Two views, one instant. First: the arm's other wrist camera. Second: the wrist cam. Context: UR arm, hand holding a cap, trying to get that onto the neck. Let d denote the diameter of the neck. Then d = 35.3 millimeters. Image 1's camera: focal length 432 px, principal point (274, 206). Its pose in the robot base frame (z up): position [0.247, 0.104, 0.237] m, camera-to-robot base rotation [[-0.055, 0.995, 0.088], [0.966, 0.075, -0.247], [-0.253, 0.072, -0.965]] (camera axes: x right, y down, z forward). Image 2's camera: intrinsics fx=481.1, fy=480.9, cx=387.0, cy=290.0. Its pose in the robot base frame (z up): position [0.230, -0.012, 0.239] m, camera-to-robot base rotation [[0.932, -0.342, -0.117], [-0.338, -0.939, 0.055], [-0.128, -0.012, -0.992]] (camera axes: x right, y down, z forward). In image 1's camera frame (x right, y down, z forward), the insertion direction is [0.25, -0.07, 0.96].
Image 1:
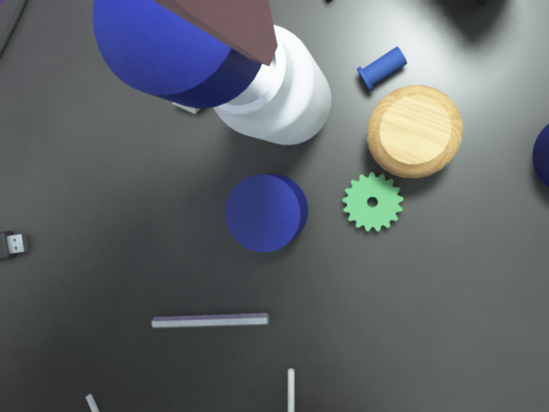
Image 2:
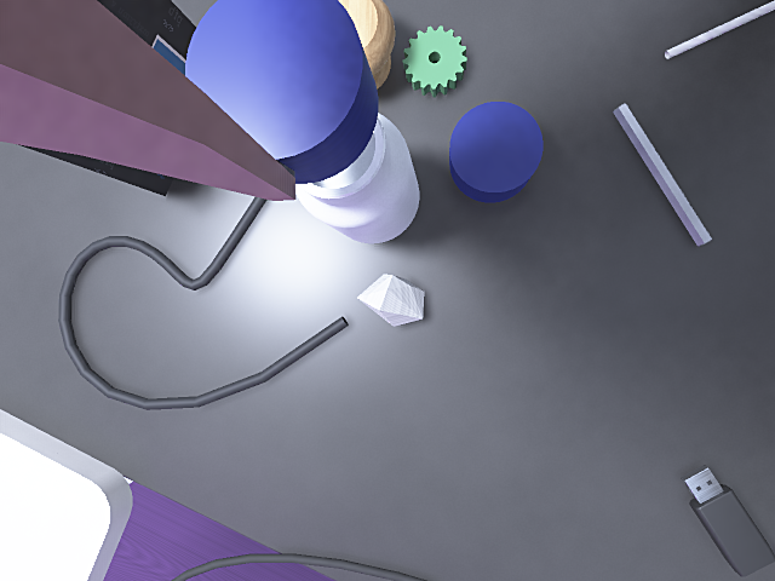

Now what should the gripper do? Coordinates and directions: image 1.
It's lined up and straight, so guide it straight on.
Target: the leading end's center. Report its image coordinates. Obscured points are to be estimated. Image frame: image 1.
(203, 39)
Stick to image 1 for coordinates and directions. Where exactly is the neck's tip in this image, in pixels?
(238, 65)
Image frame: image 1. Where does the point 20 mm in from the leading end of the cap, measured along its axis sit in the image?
(170, 15)
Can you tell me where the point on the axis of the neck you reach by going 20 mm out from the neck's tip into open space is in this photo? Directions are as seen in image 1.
(217, 50)
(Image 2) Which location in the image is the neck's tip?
(332, 145)
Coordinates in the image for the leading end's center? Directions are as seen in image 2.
(303, 108)
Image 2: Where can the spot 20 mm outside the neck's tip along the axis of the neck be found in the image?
(316, 124)
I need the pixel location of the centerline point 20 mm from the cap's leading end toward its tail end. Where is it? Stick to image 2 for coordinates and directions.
(277, 74)
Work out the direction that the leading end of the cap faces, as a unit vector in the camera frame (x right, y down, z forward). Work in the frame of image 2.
[0.13, 0.01, 0.99]
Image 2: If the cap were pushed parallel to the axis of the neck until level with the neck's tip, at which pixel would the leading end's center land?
(332, 145)
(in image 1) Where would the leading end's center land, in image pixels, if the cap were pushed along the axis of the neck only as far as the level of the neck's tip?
(238, 65)
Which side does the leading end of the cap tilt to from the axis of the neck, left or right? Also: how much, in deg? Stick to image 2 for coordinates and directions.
0.0 degrees
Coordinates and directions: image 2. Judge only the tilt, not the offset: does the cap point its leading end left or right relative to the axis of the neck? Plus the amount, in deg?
0.0 degrees
